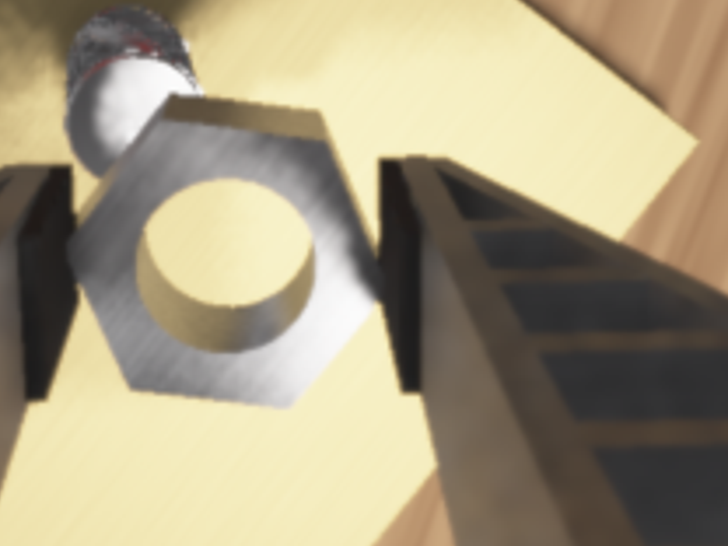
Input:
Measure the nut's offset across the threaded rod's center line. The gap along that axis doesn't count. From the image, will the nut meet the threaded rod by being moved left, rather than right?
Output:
Yes

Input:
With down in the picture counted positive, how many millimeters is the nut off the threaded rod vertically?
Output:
5.9 mm

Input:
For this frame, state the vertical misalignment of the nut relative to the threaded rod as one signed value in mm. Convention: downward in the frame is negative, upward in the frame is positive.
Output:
-5.9 mm

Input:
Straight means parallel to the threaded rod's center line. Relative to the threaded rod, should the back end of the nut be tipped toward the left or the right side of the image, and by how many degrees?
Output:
Toward the right side, 6 degrees

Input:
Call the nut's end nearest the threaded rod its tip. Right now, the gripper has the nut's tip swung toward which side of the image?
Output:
Right
